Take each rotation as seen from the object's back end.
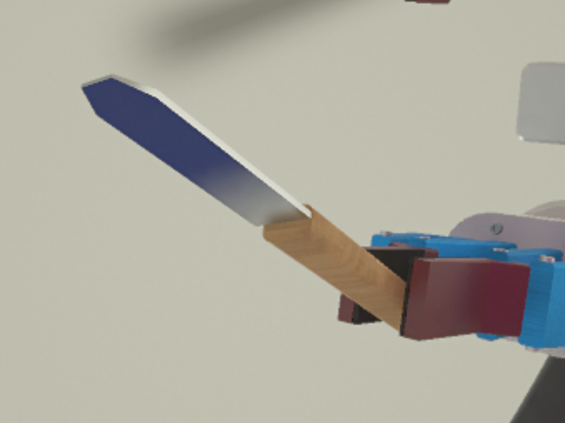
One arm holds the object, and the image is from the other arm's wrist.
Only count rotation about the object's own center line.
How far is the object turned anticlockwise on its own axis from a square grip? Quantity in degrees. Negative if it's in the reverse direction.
-16
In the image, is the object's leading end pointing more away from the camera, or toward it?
toward
